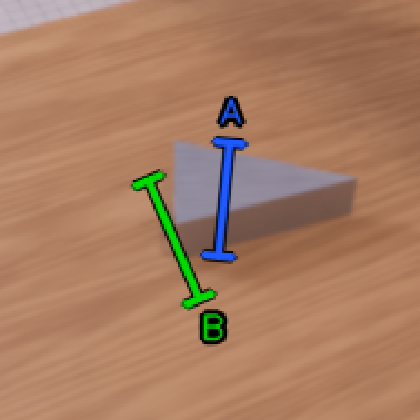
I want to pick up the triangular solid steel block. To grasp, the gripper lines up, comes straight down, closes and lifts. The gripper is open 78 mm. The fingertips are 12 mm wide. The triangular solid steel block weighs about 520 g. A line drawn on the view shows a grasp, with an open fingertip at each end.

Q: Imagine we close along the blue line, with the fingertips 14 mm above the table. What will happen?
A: It's held firmly, and lifts cleanly.
